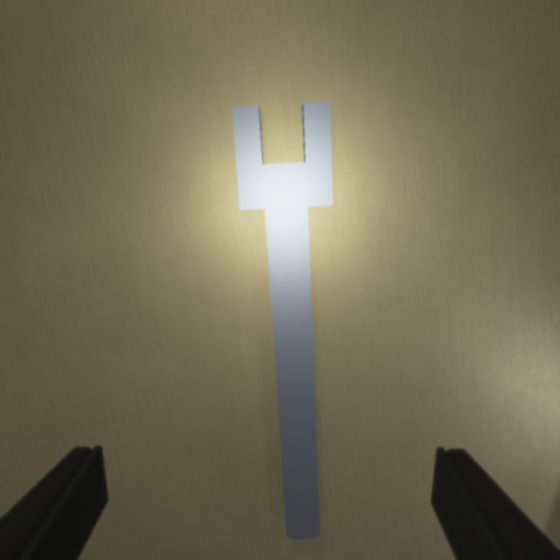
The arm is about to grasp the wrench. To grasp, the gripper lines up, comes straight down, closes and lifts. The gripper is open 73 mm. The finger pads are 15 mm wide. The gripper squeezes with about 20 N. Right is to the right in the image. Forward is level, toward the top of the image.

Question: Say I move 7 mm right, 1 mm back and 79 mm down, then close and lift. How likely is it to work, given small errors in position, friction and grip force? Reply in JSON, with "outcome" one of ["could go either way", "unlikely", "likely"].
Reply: {"outcome": "could go either way"}

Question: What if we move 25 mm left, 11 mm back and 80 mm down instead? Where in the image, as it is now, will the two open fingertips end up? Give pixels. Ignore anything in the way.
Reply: (126, 362) and (303, 363)

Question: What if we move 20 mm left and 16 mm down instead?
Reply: (55, 430) and (336, 432)

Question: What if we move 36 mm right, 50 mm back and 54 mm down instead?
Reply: (271, 487) and (466, 488)

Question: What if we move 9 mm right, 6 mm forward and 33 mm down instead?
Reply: (178, 377) and (426, 378)

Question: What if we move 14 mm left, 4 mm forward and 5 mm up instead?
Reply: (27, 472) and (376, 474)
